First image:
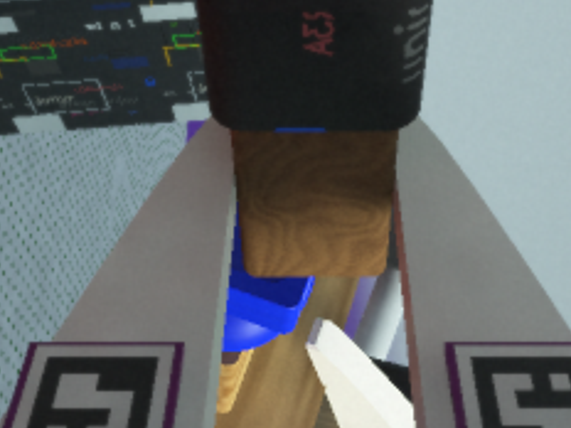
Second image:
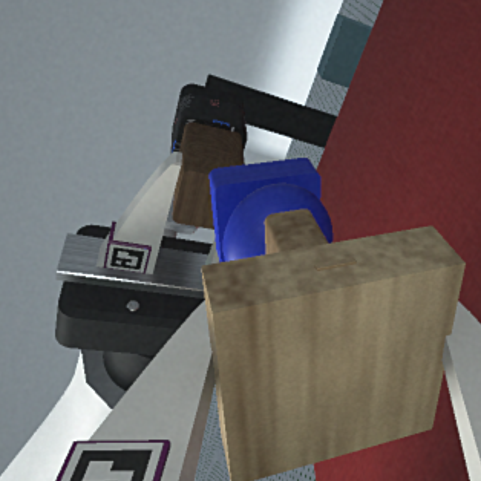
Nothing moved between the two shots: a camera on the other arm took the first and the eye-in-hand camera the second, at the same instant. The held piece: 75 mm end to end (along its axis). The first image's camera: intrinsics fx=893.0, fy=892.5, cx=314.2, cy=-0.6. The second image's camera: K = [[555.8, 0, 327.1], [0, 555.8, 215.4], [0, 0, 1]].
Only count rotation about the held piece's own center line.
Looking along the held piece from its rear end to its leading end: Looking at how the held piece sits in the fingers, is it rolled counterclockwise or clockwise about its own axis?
Clockwise

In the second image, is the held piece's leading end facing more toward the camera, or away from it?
Away

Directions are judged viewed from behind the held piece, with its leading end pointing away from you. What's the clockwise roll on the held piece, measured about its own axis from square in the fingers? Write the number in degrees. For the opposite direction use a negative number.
2

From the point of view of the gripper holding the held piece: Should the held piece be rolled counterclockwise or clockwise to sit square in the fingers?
Counterclockwise
